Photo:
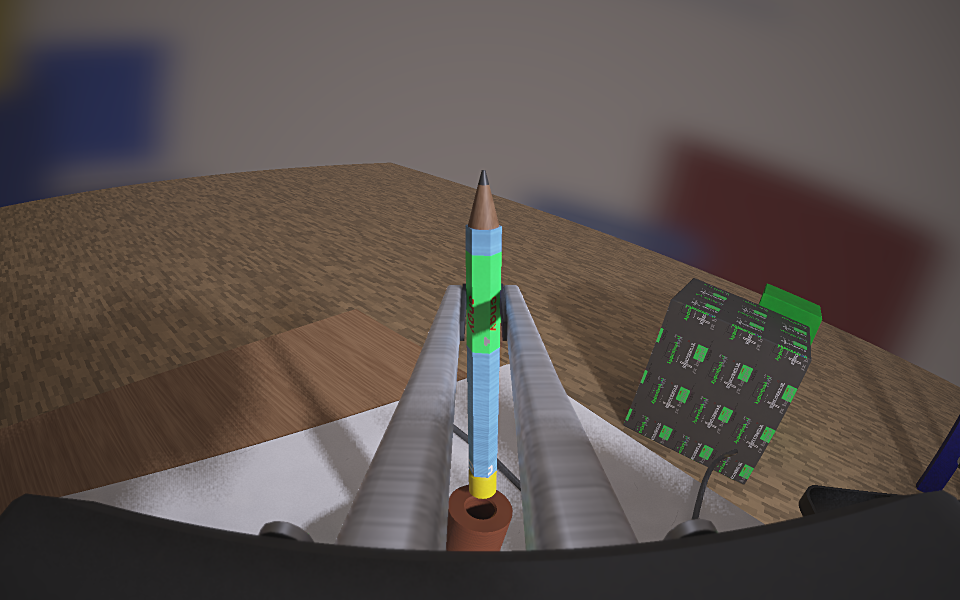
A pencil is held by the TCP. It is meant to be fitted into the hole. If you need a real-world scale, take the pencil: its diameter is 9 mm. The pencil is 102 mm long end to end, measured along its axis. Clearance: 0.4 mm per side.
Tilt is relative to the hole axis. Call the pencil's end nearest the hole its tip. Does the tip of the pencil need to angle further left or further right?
Further left

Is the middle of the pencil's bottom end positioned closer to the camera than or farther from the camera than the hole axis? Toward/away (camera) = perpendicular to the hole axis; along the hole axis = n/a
Farther

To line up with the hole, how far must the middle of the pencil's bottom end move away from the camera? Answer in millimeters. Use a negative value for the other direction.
-4

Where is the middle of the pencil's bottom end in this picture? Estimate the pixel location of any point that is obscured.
(482, 491)

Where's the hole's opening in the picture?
(480, 507)

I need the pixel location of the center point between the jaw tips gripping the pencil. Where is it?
(482, 291)

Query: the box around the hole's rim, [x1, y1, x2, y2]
[465, 496, 495, 518]

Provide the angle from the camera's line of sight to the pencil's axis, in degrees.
44°

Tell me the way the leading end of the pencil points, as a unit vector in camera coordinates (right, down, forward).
[0.00, 0.92, 0.40]

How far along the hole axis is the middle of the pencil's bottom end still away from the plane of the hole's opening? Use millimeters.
3 mm

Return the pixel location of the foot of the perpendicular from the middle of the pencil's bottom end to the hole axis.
(482, 500)

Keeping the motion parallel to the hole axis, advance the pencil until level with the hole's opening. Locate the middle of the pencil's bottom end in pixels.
(480, 497)

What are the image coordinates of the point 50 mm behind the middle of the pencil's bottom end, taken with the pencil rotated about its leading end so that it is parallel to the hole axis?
(516, 365)

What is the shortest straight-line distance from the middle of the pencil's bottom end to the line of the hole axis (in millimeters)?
4 mm
